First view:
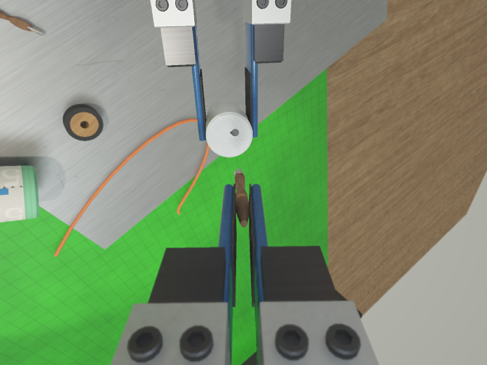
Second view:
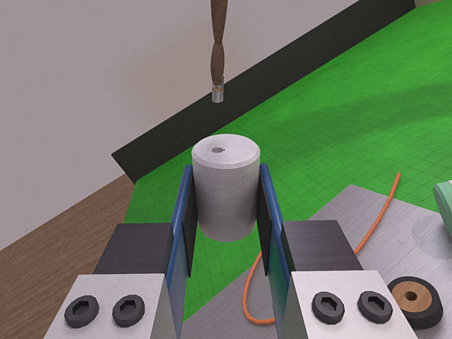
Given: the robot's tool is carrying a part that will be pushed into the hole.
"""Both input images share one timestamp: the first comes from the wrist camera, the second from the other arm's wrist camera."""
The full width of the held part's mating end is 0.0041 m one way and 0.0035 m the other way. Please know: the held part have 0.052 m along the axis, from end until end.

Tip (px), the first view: x=238, y=172
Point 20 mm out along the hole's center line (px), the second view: x=215, y=92
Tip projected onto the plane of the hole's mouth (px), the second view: x=217, y=129
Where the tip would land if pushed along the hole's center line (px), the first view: x=236, y=163
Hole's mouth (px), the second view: x=217, y=150
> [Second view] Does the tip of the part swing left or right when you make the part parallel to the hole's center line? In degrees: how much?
Right, 3 deg
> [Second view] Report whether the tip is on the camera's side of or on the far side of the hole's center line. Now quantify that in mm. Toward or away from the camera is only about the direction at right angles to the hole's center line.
Far side, 16.8 mm
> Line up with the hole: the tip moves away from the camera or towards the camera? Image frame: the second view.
Towards
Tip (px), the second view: x=216, y=100
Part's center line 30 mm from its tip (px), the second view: x=219, y=8
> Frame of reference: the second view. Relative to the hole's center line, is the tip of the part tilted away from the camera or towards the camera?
Away
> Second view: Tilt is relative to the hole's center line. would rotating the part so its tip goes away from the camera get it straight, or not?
no
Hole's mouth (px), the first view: x=235, y=132
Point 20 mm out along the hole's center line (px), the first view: x=238, y=145
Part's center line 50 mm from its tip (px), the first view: x=243, y=220
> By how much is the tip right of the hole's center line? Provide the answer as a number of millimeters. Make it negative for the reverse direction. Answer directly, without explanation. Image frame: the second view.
0.3
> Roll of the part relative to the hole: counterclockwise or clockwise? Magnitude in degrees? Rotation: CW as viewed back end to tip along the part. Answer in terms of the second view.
Unclear from this view: probably between 18 deg clockwise and 12 deg counterclockwise. I'd look again from closer, or from another side.
